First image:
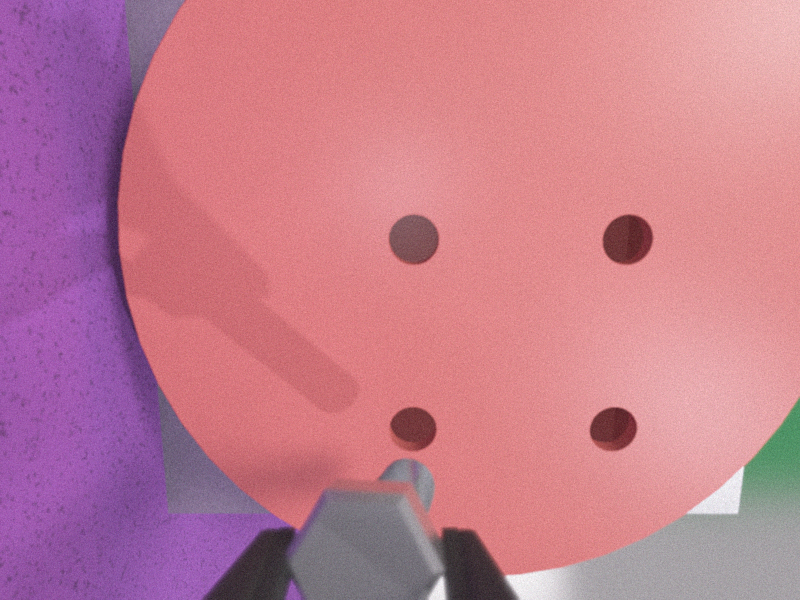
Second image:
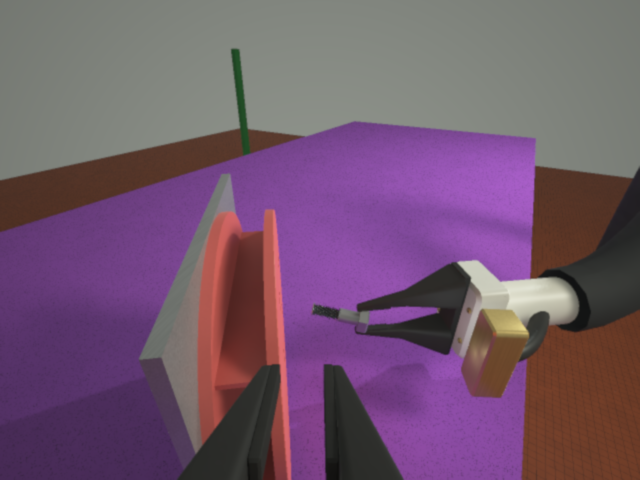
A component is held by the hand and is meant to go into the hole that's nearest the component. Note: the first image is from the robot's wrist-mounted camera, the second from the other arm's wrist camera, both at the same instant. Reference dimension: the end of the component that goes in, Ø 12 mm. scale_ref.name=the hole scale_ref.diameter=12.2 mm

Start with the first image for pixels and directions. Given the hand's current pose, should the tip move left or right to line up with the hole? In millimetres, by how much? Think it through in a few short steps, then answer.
Tip at (408, 485), hole at (412, 429)
Gap along the axis ≈ 26.1 mm
Pushed straight in, it lands at (406, 433)
Its miss has a component of 6.4 px left
Scale that way ≈ 3.91 px/mm
Offset = 6.4 / 3.91 = 1.6 mm
So: 1.6 mm right
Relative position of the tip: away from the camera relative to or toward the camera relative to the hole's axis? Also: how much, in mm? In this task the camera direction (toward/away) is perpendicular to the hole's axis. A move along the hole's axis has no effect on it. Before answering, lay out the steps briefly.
The first image: tip at (408, 485), hole at (412, 429)
The second image: tip at (312, 308), hole at (282, 311)
Let g be the gap along the axis, d the offset away from the first image's camera, and s the offset to the right in the first image
s ≈ -1.6 mm
In the first image it looks 11.6 mm out along the axis: 0.4 g + 0.92 d + 0.01 s = 11.6
In the second image it looks 26.2 mm out along the axis: 1.0 g + 0.01 d - 0.01 s = 26.2
Solving: g = 26.2 mm, d = 1.2 mm
So: 1.2 mm away
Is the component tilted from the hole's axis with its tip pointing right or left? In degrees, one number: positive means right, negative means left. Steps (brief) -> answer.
Tip at (408, 485)
30 mm back along its center line: (384, 527)
If it were straight, that would be at (410, 581)
The difference has a component of 24.5 px left
At about 6.26 px/mm, that's 24.5 / 6.26 = 3.9 mm
Its tail end leans asin(3.9 / 30) = 7° that way, so its tip points right
So: 7
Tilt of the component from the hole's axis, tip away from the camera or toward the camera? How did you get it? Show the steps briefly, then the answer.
Tip at (408, 485)
30 mm back along its center line: (384, 527)
If it were straight, that would be at (410, 581)
The difference has a component of 49.3 px toward the camera
At about 5.62 px/mm, that's 49.3 / 5.62 = 8.8 mm
Its tail end leans asin(8.8 / 30) = 17° that way, so its tip points away from the camera
So: Away
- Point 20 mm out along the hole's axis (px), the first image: (414, 466)
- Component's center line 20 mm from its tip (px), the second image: (335, 313)
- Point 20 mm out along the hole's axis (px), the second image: (305, 308)
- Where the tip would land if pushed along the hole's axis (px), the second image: (282, 311)
